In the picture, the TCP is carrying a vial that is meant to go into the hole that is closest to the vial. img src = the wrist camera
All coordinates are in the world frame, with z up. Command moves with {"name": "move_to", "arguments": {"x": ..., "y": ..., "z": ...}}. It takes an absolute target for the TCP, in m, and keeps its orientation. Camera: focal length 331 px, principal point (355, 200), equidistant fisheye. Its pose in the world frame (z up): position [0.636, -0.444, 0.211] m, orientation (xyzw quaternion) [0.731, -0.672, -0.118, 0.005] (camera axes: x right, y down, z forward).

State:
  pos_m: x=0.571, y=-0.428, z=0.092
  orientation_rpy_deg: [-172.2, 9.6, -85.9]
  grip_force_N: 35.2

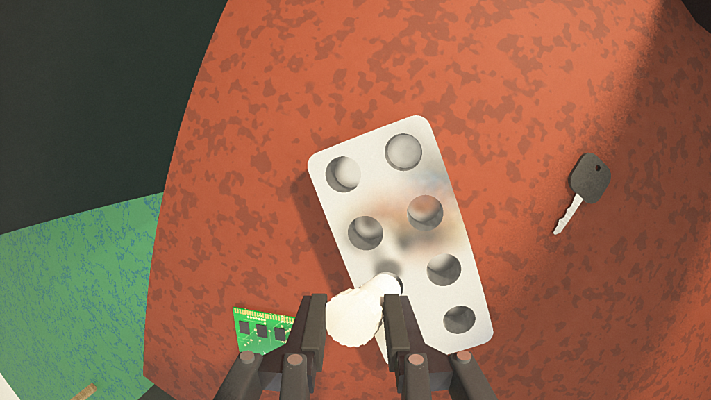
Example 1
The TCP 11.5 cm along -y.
{"name": "move_to", "arguments": {"x": 0.571, "y": -0.543, "z": 0.092}}
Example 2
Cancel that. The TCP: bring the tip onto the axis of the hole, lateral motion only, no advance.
{"name": "move_to", "arguments": {"x": 0.567, "y": -0.428, "z": 0.092}}
